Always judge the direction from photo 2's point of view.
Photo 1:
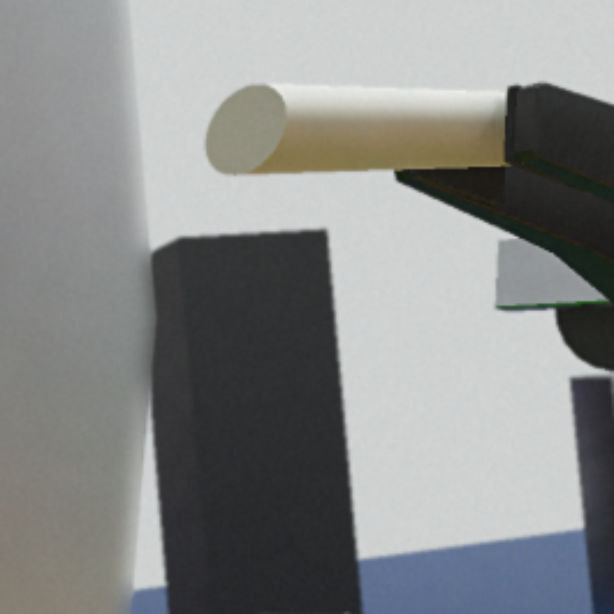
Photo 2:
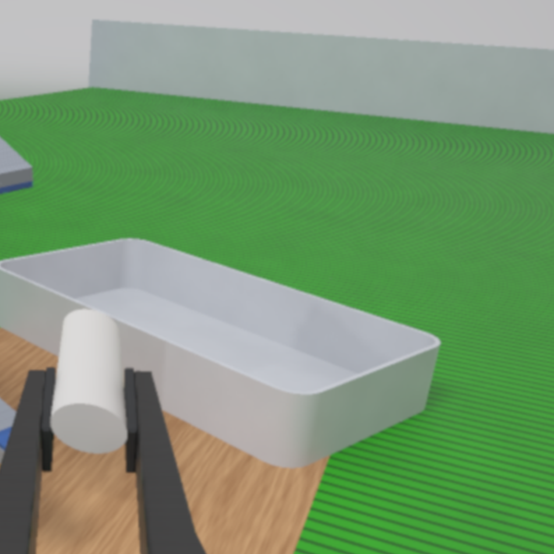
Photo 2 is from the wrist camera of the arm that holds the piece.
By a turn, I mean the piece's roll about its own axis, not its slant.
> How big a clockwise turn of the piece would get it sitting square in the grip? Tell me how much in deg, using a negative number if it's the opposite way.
-16
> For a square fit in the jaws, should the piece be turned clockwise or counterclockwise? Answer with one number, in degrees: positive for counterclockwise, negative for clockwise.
+16
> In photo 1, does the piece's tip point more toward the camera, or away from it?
toward
